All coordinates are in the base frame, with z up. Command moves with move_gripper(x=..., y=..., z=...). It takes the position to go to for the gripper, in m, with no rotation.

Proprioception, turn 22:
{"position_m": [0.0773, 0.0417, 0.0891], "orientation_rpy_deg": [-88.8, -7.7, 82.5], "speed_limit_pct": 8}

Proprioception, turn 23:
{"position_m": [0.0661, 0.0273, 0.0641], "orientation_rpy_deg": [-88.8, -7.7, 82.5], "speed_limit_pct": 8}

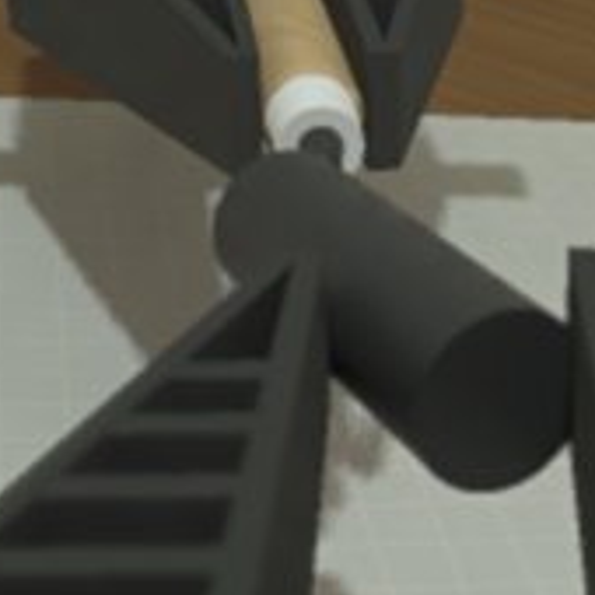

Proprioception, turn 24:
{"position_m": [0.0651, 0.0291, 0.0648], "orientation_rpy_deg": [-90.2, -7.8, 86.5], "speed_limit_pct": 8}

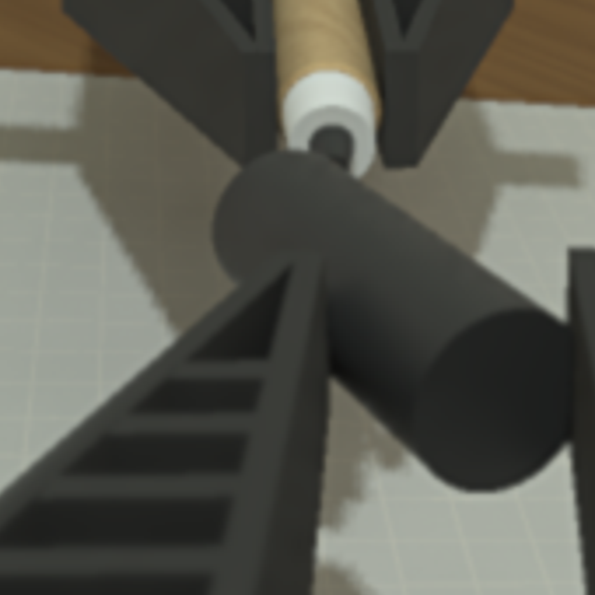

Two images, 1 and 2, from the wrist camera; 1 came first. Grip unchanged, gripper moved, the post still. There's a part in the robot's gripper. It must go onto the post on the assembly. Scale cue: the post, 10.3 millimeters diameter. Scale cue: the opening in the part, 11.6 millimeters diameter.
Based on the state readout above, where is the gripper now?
[0.0651, 0.0291, 0.0648]

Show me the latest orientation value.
[-90.2, -7.8, 86.5]

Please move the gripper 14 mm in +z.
move_gripper(x=0.0651, y=0.0291, z=0.0788)

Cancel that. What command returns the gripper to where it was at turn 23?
move_gripper(x=0.0661, y=0.0273, z=0.0641)
